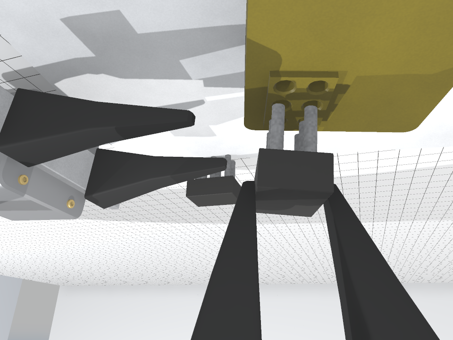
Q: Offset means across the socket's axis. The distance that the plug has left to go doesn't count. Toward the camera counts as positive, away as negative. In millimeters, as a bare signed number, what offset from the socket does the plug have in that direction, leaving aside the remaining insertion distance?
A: -5.7
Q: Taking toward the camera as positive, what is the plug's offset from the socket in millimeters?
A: -5.7 mm
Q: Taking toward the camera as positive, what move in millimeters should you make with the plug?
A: 5.7 mm
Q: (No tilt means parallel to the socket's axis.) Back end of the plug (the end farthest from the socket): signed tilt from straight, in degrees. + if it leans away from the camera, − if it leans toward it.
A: 3.8°
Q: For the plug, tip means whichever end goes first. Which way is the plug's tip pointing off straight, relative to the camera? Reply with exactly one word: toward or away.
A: toward
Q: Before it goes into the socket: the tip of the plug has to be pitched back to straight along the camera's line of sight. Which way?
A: Away from the lens
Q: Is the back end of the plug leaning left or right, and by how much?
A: Left, 3.8°
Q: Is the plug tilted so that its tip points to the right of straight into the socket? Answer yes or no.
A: yes
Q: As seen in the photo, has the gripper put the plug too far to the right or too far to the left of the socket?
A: It has put it too far to the left.
